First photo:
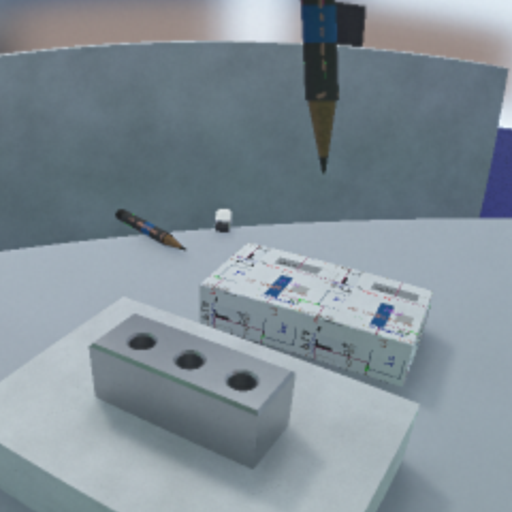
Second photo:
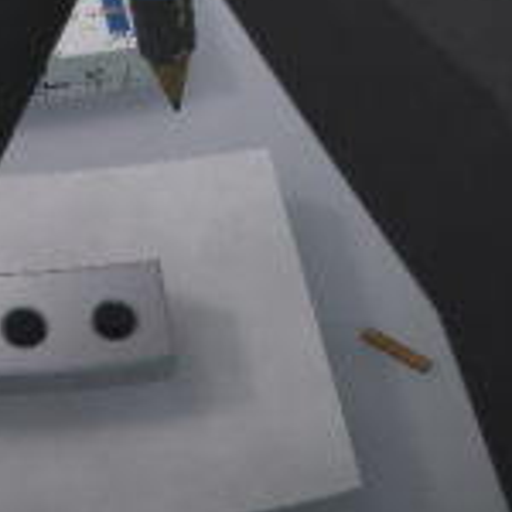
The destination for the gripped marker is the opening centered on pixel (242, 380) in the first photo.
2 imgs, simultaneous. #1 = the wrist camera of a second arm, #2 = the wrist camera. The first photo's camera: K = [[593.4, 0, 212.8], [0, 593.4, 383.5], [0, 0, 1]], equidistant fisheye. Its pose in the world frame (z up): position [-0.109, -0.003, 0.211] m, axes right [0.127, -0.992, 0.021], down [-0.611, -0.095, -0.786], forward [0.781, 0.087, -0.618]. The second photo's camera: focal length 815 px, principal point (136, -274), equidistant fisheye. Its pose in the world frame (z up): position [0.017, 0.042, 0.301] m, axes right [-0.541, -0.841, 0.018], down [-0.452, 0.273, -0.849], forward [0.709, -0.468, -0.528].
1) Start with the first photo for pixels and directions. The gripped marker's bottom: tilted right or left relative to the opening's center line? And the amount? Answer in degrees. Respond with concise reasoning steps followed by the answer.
Bottom at (323, 173)
50 mm back along its center line: (319, 28)
If it were straight, that would be at (336, 29)
The difference has a component of 17.3 px left
At about 3.16 px/mm, that's 17.3 / 3.16 = 5.5 mm
Its tail end leans asin(5.5 / 50) = 6° that way, so its bottom points right
=> Right, 6 deg
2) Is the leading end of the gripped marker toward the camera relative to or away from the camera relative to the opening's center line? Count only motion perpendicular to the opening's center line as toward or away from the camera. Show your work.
The first photo: bottom at (323, 173), opening at (242, 380)
The second photo: bottom at (177, 110), opening at (115, 319)
Let g be the gap along the axis, d the offset away from the first photo's camera, and s the offset to the right in the first photo
s ≈ 22.9 mm
In the first photo it looks 71.9 mm out along the axis: 0.79 g + 0.61 d - 0.04 s = 71.9
In the second photo it looks 44.7 mm out along the axis: 0.28 g + 0.82 d + 0.49 s = 44.7
Solving: g = 82.4 mm, d = 12.7 mm
=> Away
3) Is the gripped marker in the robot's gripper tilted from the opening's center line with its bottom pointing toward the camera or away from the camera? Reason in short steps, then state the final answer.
If it were straight, the gripped marker would be seen about 73° from end-on
It's seen about 77° from end-on
Its tail end leans 77 - 73 = 4° away from the camera, so its bottom points toward the camera
=> Toward
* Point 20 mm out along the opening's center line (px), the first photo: (244, 338)
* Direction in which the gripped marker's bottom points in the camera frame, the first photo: [0.08, 0.83, 0.55]
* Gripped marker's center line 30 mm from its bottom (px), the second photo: (164, 28)
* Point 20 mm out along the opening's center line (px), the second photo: (114, 299)
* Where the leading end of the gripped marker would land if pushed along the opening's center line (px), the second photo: (160, 249)
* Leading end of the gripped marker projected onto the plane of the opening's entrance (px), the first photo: (300, 367)
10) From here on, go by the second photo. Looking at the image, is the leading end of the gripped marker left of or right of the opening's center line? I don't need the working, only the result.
Right
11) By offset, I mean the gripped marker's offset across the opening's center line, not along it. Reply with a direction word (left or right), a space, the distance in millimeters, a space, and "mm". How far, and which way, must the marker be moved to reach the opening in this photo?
left 11.5 mm
